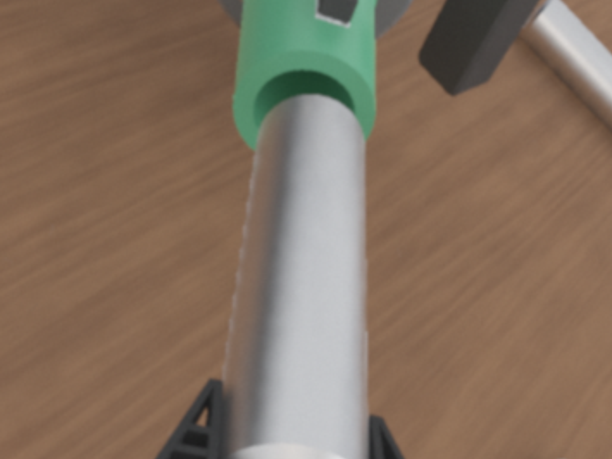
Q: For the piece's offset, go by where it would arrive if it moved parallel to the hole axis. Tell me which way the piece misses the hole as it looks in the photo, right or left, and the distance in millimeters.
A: Right, 2.2 millimeters
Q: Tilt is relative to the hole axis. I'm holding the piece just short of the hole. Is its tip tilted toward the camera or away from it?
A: Away from the camera.
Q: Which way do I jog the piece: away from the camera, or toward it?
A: away
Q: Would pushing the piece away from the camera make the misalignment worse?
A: No
